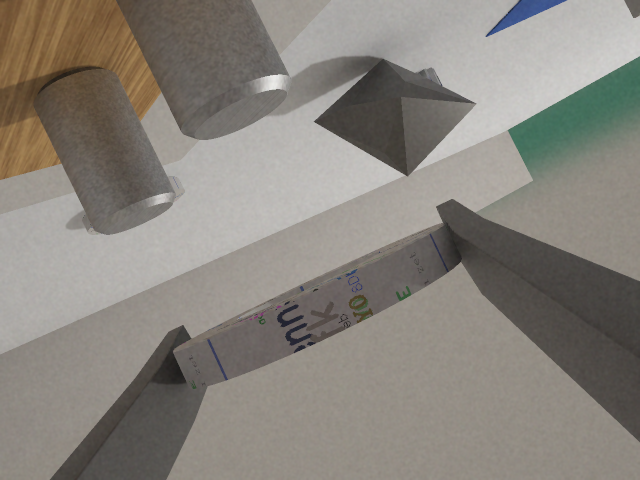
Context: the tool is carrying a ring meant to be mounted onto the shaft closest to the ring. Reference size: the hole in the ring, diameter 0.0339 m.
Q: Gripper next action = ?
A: Shift the ring 6.0 mm towards the camera. Then slide it straight on.
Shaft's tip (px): (241, 115)
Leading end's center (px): (309, 284)
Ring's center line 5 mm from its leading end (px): (319, 306)
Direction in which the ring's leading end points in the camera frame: [-0.42, -0.91, 0.03]
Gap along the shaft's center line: 37.5 mm
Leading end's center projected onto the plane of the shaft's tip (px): (231, 128)
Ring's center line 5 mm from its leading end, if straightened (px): (320, 305)
